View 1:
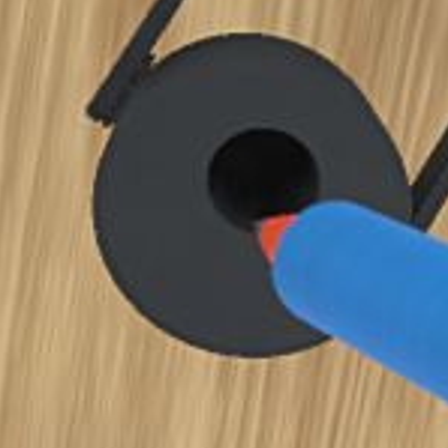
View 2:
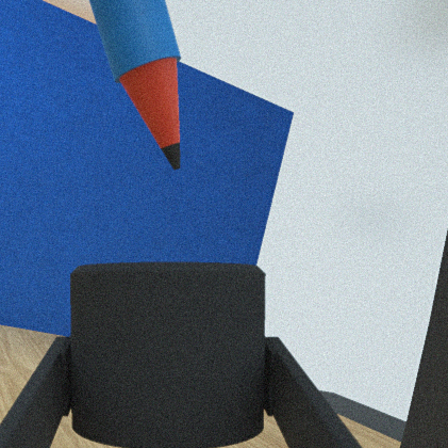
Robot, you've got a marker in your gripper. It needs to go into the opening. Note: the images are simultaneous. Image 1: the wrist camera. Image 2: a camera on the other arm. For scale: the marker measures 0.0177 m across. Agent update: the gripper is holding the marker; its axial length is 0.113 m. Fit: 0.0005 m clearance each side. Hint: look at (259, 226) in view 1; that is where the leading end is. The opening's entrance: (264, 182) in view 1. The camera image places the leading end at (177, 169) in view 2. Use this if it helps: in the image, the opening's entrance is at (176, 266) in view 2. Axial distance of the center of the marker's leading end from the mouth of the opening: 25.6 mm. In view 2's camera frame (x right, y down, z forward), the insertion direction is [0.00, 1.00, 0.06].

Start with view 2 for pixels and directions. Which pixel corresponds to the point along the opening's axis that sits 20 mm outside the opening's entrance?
(176, 189)
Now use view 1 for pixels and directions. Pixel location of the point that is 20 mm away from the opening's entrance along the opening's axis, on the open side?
(267, 207)
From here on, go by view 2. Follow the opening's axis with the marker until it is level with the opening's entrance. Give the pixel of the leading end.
(177, 266)
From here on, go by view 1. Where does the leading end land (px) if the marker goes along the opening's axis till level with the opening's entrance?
(255, 191)
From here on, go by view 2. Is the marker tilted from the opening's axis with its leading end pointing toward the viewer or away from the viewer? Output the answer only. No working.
away
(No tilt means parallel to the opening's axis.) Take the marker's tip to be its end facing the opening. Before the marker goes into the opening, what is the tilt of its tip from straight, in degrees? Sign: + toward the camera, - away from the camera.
-13°
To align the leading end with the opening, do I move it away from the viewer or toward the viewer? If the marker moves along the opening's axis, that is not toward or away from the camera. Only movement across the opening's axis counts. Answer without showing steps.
toward
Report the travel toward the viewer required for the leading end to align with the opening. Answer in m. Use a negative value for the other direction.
0.0022
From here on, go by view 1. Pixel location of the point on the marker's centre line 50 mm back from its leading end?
(420, 306)
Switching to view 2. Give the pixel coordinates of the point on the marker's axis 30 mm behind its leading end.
(141, 49)
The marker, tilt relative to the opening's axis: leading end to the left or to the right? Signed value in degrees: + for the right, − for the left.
17
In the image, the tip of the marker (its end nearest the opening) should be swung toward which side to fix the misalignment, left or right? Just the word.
left
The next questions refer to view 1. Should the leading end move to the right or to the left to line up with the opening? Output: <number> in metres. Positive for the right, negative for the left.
0.0016
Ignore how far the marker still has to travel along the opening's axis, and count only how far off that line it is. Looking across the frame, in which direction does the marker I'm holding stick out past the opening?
To the left.
